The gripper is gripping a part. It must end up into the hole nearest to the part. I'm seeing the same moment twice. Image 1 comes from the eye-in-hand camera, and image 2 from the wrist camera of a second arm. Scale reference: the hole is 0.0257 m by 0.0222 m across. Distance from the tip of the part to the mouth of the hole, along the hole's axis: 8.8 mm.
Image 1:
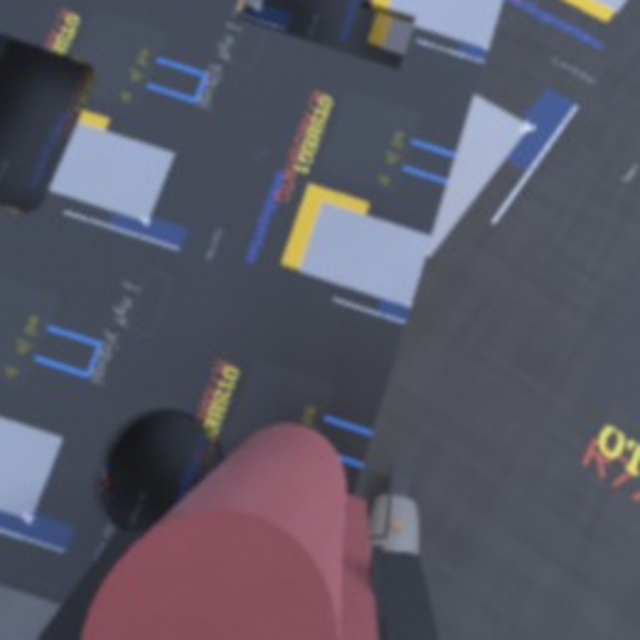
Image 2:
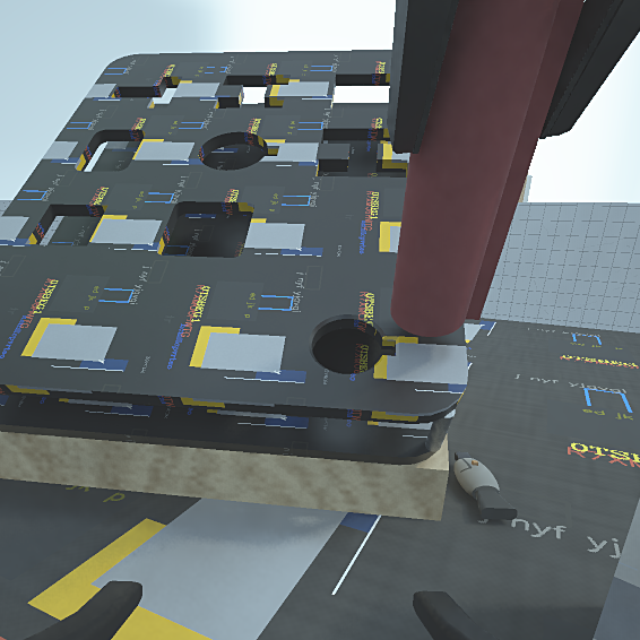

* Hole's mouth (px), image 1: (159, 478)
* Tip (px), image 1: (284, 490)
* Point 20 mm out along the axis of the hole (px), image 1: (132, 505)
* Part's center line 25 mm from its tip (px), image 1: (271, 517)
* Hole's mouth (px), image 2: (347, 343)
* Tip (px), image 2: (427, 310)
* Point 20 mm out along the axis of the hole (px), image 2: (350, 294)
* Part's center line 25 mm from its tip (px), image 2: (443, 235)
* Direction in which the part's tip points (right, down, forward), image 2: [0.07, 0.59, 0.80]
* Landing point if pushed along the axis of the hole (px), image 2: (422, 331)
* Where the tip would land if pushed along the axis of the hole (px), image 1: (288, 479)

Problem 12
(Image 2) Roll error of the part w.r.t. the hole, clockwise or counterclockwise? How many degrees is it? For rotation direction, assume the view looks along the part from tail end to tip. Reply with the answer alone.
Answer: 1° clockwise

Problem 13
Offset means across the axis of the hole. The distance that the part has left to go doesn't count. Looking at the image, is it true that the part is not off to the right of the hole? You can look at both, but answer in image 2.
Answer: No

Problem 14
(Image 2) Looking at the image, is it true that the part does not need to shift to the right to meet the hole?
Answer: Yes

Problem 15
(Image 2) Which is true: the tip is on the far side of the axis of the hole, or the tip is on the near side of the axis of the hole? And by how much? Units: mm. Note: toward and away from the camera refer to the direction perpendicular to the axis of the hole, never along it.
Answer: 8.7 mm to the far side

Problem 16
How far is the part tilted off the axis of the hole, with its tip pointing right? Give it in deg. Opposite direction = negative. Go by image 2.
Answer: 1

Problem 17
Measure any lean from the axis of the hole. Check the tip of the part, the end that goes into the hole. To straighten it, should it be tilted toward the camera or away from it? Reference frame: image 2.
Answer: Away from it
